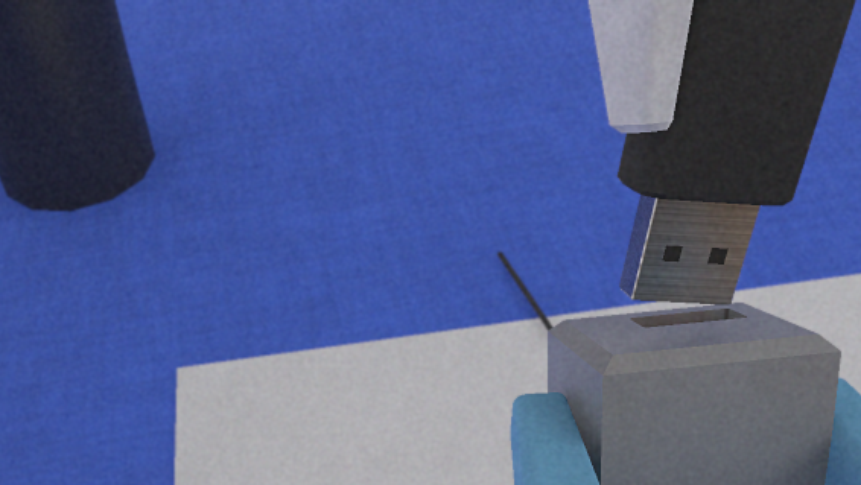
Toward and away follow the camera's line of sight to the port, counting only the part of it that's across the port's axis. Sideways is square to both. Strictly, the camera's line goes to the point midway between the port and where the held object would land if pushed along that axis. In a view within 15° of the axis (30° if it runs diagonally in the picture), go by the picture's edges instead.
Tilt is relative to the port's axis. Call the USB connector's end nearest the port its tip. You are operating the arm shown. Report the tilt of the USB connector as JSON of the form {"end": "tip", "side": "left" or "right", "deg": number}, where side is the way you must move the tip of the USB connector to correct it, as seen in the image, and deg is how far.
{"end": "tip", "side": "right", "deg": 11}
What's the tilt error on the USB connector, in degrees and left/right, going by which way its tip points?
11° left
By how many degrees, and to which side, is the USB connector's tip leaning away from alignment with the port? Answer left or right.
11 degrees, left
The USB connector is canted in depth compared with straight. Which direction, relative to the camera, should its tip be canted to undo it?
Toward the camera
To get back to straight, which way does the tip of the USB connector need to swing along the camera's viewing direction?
Toward the camera
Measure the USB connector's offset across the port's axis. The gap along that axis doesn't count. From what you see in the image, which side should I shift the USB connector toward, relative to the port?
The right
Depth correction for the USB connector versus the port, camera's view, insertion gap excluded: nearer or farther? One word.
farther
